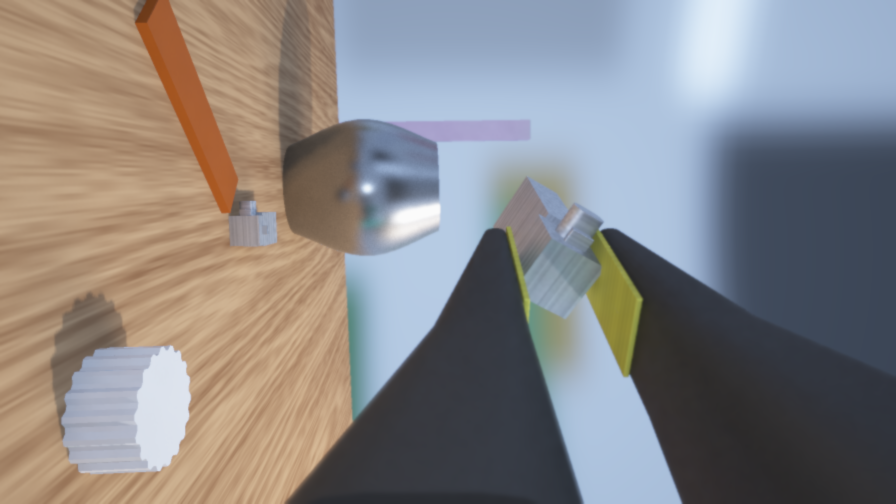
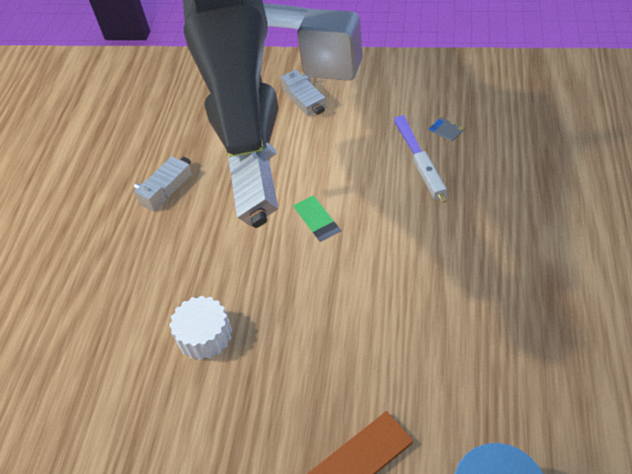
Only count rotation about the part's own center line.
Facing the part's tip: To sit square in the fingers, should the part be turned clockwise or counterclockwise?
Clockwise

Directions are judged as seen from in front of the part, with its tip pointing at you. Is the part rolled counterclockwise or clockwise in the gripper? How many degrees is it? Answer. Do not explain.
Counterclockwise, 31°

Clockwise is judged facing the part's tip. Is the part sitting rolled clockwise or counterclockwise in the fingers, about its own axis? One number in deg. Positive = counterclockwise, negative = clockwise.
31
